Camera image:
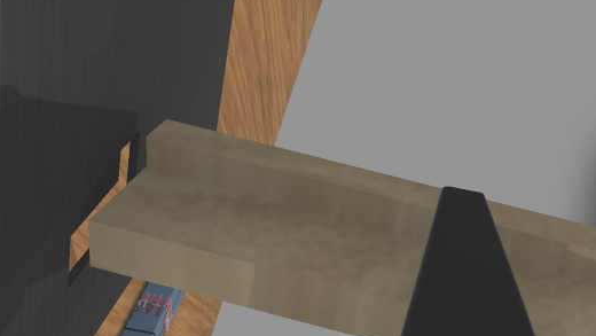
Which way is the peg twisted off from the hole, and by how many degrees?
Counterclockwise, 3°

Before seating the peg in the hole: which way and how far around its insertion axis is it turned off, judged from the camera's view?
counterclockwise 3°

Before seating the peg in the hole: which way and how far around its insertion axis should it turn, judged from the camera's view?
clockwise 3°

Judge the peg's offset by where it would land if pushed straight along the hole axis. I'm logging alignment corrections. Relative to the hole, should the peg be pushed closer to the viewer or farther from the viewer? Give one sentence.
It should be pushed farther from the viewer.

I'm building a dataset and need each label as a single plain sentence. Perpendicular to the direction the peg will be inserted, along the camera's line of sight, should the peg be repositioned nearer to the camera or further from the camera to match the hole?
It should be repositioned further from the camera.

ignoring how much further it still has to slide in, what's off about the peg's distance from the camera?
it's too close

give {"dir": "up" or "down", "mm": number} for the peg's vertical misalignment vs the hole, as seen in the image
{"dir": "up", "mm": 4}

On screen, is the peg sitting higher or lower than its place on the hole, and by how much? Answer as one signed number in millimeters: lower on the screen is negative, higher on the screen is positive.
+4 mm

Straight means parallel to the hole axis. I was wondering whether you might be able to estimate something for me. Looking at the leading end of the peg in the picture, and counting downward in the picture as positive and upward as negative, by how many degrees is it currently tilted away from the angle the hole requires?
-3°

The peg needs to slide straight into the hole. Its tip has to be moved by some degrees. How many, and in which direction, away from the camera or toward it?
9 degrees, toward the camera.

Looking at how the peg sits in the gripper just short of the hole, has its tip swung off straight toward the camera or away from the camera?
Its tip has swung 9° away from the camera.

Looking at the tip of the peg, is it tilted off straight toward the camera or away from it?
Away
